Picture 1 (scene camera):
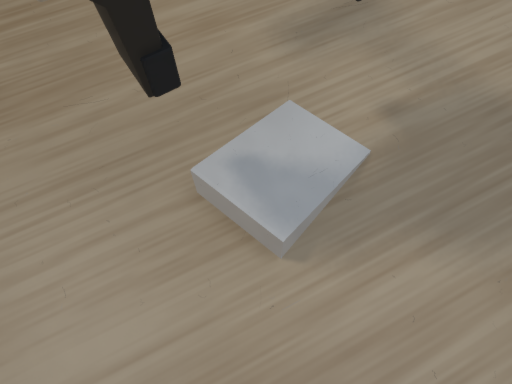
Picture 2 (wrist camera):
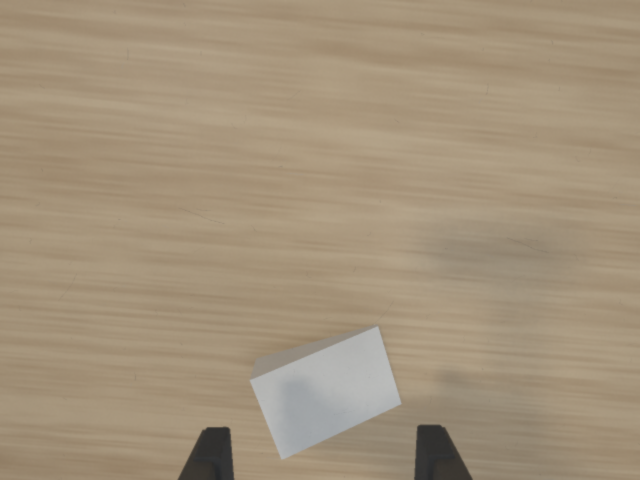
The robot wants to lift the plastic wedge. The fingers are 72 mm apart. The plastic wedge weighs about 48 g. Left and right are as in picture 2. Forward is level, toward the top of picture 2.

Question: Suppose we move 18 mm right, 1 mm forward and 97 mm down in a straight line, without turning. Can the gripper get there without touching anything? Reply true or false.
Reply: false
